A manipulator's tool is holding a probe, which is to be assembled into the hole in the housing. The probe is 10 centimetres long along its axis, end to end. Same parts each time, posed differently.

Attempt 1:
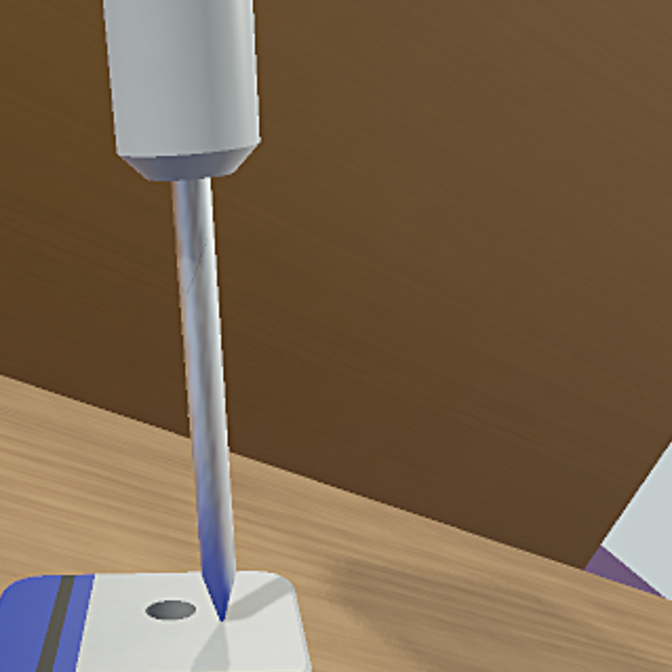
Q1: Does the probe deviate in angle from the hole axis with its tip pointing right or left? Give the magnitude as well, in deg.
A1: Right, 3 degrees
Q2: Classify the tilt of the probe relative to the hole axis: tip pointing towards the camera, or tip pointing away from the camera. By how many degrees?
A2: Away, 4 degrees
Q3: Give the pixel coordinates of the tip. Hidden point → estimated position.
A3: (222, 619)
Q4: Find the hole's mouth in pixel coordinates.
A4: (170, 610)
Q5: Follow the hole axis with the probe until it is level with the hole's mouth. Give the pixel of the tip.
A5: (222, 621)

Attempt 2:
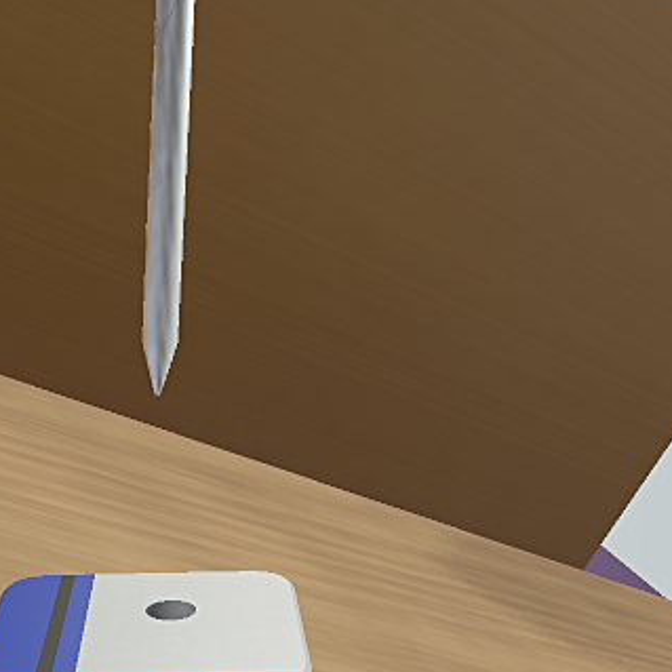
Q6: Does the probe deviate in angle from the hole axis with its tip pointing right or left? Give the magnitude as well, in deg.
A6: Left, 4 degrees
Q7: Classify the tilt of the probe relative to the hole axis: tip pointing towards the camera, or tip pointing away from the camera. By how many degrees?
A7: Towards, 2 degrees
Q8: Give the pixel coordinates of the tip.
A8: (157, 394)
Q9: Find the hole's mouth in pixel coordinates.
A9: (170, 610)
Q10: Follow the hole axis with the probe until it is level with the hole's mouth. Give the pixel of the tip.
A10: (164, 604)

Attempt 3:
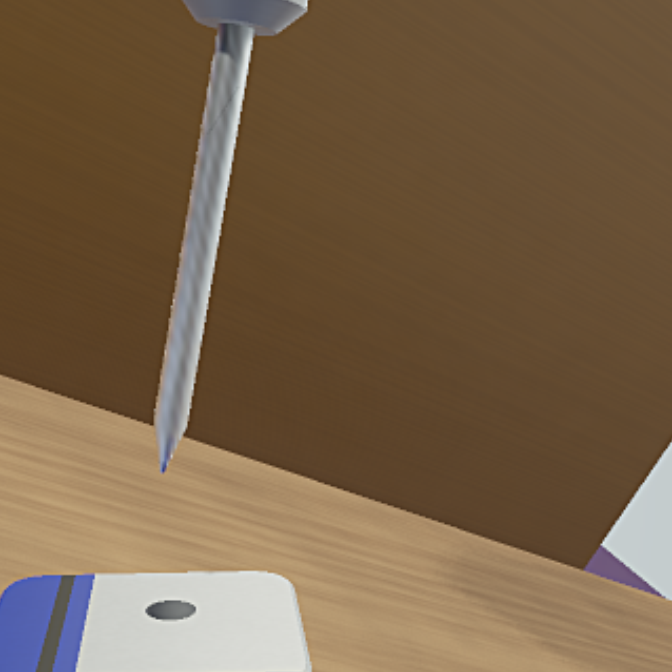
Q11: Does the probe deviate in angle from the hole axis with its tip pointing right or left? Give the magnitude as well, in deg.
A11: Left, 11 degrees
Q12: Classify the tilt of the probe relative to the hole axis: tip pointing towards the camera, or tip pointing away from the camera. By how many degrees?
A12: Towards, 4 degrees
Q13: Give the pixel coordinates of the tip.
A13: (162, 472)
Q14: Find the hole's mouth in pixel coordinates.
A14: (170, 610)
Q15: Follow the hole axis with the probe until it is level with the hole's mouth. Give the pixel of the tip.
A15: (165, 596)

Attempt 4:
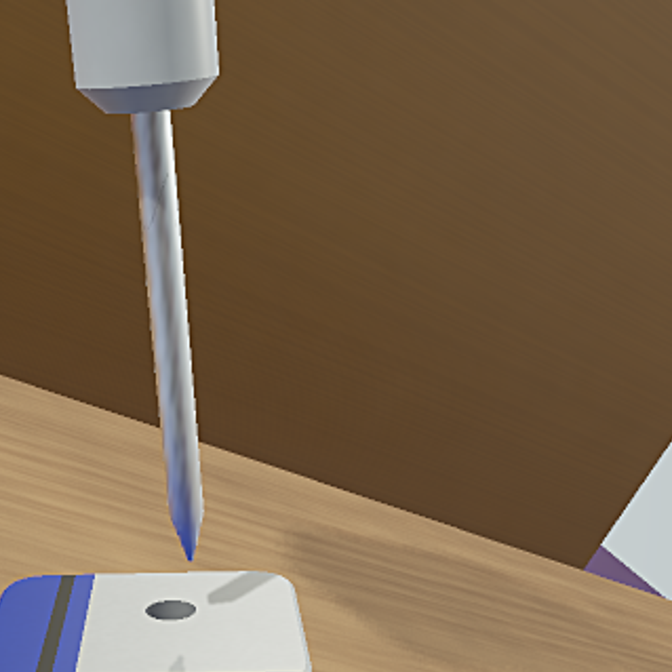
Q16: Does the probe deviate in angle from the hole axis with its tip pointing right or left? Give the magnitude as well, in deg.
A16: Right, 3 degrees
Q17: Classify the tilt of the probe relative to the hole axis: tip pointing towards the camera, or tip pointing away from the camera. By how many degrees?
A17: Away, 4 degrees
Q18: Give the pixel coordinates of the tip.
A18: (190, 560)
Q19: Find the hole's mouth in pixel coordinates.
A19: (170, 610)
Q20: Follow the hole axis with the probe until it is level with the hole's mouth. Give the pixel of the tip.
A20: (191, 614)
